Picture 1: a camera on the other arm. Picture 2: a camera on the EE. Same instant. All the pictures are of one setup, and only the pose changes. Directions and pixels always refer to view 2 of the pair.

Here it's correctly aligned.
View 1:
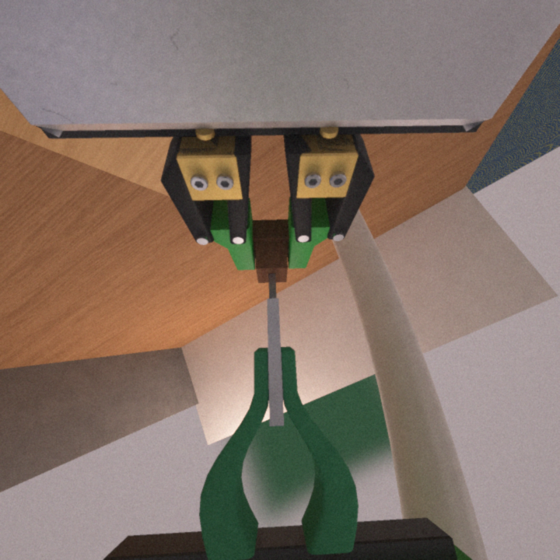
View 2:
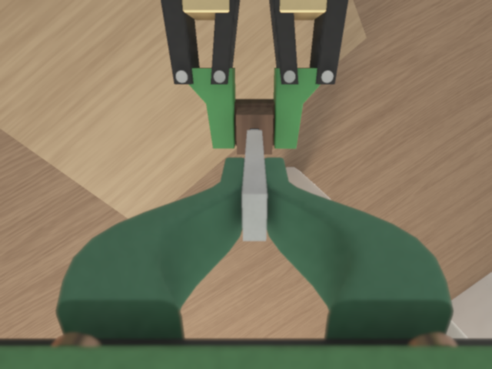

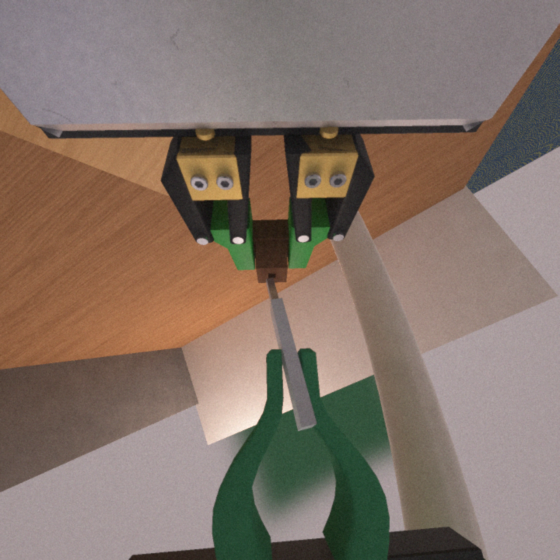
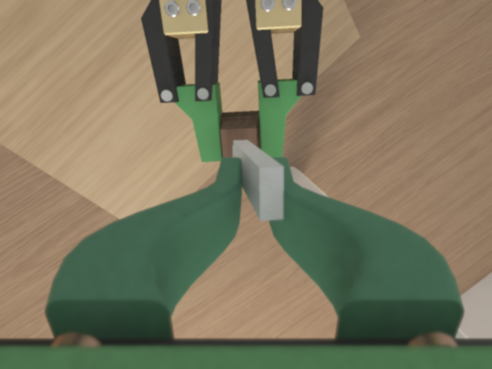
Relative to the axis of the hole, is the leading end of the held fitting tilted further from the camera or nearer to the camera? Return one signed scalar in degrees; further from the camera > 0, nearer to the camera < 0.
+12

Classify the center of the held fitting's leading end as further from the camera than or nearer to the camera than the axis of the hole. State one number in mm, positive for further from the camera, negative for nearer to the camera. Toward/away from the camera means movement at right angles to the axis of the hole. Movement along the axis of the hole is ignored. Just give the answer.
+0.4

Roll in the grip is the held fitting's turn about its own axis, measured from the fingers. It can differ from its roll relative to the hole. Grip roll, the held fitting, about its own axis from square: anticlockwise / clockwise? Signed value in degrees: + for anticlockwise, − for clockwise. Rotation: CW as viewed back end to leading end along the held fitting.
+1

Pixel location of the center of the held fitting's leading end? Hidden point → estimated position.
[236, 150]

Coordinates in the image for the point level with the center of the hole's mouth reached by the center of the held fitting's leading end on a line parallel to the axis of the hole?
[236, 148]
